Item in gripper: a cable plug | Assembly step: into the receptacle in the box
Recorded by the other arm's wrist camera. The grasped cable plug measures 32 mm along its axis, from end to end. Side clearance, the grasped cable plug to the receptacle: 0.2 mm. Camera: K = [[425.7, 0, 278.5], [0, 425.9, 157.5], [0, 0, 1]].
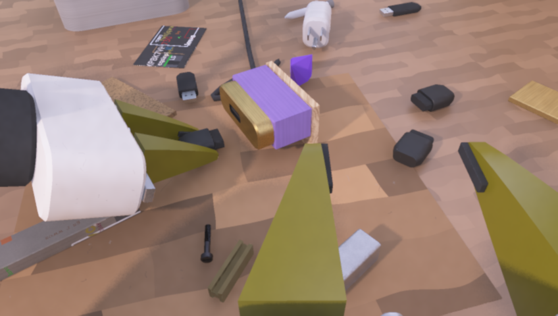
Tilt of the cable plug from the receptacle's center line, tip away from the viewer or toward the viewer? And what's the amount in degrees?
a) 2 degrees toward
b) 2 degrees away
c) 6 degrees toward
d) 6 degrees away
c

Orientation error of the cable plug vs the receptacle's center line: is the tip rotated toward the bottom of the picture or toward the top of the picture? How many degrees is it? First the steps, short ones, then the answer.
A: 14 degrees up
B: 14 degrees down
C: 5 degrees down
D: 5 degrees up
Tip at (221, 137)
10 mm back along its center line: (208, 141)
If it were straight, that would be at (209, 141)
The difference has a component of 1.1 px toward the top of the picture
At about 1.28 px/mm, that's 1.1 / 1.28 = 0.9 mm
Its rear end leans asin(0.9 / 10) = 5° that way, so its tip points toward the bottom of the picture
So: C

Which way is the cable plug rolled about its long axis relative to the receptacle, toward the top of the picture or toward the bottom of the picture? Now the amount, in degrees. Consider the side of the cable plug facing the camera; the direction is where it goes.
5 degrees up

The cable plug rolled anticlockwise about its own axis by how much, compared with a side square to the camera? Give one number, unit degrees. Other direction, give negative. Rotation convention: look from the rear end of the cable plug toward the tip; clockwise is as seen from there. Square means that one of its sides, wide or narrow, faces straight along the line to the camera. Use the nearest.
-36

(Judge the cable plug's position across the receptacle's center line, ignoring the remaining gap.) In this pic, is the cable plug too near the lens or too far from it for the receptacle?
Too far

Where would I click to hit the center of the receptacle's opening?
(234, 113)

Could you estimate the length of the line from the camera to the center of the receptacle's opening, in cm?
33.1 cm

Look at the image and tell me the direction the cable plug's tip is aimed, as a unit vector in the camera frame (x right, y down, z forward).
[0.93, -0.28, 0.26]

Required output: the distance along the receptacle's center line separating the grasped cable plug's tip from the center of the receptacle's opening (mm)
13.4

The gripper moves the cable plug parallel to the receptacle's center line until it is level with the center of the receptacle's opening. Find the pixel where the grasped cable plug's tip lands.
(236, 132)

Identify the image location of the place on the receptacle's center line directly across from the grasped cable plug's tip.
(218, 118)
